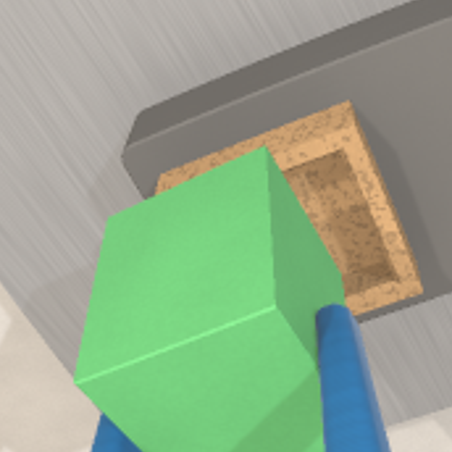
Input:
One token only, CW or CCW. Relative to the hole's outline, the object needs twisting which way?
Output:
CW
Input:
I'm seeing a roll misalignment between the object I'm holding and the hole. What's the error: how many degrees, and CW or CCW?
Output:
3° CCW
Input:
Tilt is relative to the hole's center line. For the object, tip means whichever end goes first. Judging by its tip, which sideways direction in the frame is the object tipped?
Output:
Left
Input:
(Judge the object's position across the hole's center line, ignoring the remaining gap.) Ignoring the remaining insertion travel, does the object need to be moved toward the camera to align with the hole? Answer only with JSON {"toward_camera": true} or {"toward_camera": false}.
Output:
{"toward_camera": false}
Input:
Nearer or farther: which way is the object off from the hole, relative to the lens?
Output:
Nearer
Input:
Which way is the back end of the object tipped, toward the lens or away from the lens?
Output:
Away from the lens
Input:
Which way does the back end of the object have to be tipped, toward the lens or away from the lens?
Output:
Toward the lens
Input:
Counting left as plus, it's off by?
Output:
11.7 mm
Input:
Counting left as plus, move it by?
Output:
-11.7 mm
